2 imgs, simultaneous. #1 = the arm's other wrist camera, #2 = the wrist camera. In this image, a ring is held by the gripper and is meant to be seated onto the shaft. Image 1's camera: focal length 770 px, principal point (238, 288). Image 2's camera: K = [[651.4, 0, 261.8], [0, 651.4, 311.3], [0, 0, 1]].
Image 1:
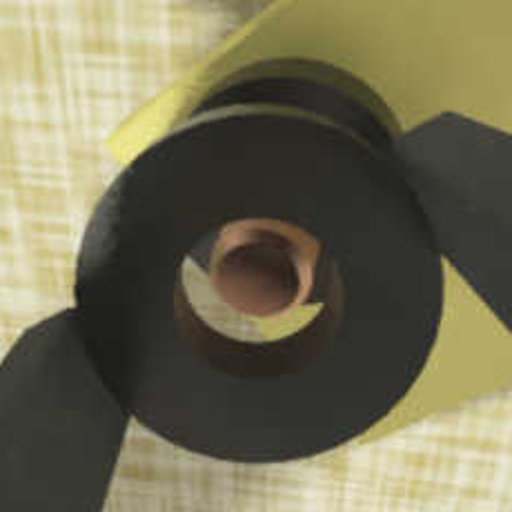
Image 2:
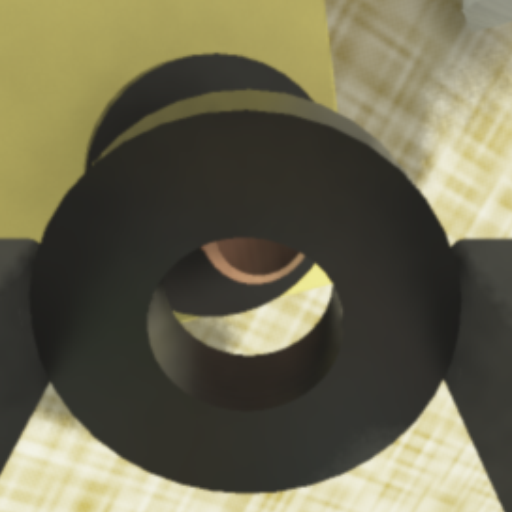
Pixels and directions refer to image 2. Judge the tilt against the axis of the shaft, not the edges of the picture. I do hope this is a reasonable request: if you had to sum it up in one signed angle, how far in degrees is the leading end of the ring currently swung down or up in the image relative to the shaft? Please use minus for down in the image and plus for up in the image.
+7°
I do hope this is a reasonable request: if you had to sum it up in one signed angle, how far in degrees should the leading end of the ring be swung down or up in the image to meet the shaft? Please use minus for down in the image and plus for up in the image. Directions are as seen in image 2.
-7°
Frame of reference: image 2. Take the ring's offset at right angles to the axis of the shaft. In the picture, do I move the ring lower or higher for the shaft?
Move it higher in the picture.
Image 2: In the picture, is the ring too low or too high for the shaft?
It's too low in the picture.
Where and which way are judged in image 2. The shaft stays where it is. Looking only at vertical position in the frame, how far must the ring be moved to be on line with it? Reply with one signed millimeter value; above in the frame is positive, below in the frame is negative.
+6 mm
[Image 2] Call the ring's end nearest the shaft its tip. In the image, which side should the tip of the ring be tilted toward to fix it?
Left
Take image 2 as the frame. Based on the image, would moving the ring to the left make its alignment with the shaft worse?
Yes
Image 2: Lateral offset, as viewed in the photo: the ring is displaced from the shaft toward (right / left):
Left
